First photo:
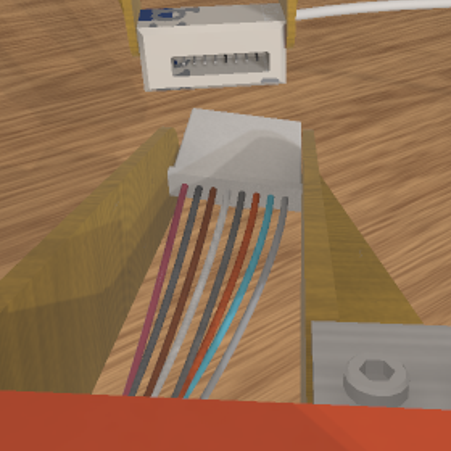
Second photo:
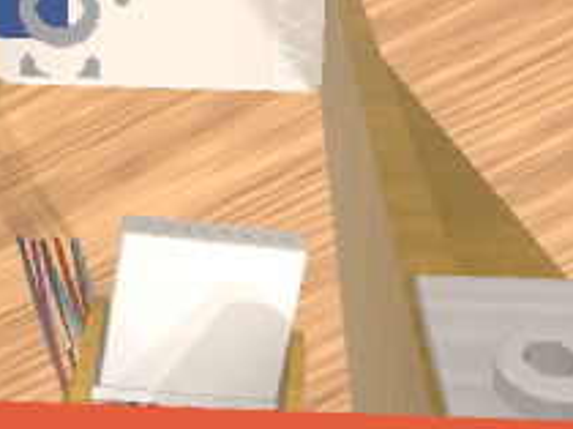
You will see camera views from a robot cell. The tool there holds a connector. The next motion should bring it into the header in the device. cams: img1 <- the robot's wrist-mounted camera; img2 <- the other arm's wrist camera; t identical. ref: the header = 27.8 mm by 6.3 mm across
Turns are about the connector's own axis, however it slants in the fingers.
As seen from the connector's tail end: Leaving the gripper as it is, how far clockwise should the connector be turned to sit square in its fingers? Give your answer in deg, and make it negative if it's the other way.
-7.4
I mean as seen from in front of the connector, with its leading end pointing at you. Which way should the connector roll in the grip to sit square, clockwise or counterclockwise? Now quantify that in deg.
7.4 deg clockwise
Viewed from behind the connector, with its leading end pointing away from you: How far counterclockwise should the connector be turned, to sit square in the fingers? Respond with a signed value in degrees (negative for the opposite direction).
+7.4
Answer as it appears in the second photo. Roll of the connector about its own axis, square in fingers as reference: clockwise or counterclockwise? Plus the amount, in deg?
7.4 deg counterclockwise
